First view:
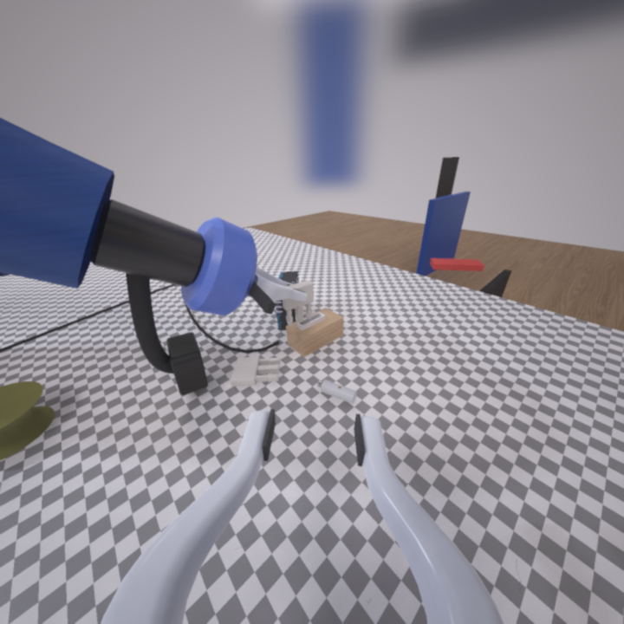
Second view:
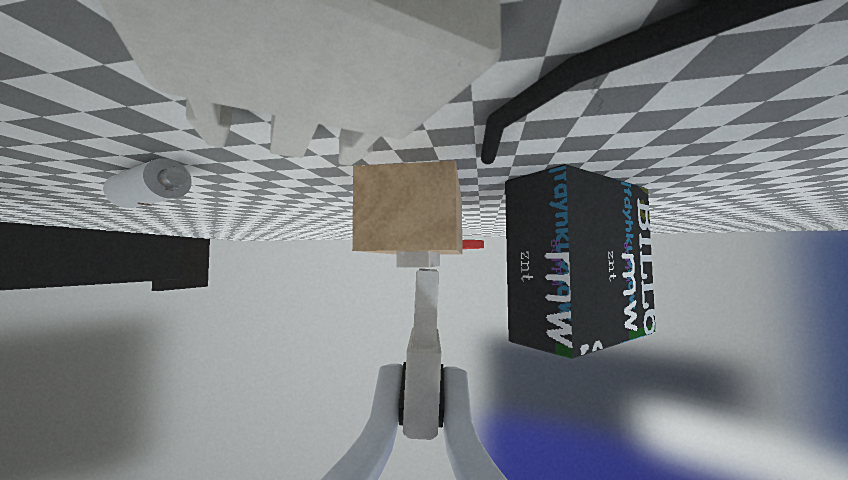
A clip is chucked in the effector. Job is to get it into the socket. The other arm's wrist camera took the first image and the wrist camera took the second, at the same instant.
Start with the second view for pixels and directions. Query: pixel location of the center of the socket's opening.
[421, 266]

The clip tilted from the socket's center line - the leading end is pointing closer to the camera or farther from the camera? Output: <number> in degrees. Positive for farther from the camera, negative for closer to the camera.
0

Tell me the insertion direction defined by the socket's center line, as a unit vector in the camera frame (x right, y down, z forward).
[0.00, -1.00, 0.07]

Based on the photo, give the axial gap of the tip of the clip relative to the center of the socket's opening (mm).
0.8

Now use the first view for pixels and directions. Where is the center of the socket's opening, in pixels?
[310, 318]

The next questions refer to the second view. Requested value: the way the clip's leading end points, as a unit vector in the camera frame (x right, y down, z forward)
[0.05, -1.00, 0.07]

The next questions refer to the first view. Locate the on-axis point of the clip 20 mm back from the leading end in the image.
[298, 305]

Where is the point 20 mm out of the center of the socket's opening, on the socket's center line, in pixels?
[310, 303]

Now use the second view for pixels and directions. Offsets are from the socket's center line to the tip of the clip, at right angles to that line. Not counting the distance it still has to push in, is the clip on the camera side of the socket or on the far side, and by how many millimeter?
On the camera side, 13.2 mm.

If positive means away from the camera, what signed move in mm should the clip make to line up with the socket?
+13.2 mm

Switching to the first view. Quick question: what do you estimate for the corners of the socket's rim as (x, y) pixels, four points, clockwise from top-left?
[298, 322], [319, 313], [323, 315], [302, 325]

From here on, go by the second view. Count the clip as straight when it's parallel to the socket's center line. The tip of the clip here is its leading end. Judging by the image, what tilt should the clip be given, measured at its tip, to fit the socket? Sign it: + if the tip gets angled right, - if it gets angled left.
-3°

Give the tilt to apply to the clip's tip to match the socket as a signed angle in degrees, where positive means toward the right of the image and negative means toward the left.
-3°

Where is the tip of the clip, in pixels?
[427, 269]

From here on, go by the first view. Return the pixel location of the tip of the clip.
[299, 321]

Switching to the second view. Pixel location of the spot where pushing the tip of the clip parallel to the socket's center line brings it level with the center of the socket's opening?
[427, 267]

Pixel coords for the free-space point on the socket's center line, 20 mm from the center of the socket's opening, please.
[421, 321]

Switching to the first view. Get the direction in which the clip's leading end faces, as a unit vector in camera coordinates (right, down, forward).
[0.01, 0.84, 0.54]

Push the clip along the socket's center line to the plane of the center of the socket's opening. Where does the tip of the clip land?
[299, 321]

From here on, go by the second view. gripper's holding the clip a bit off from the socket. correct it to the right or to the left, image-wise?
to the left

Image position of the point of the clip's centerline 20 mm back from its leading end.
[424, 332]

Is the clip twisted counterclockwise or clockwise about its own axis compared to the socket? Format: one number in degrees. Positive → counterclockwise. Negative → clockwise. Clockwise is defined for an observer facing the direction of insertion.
-8
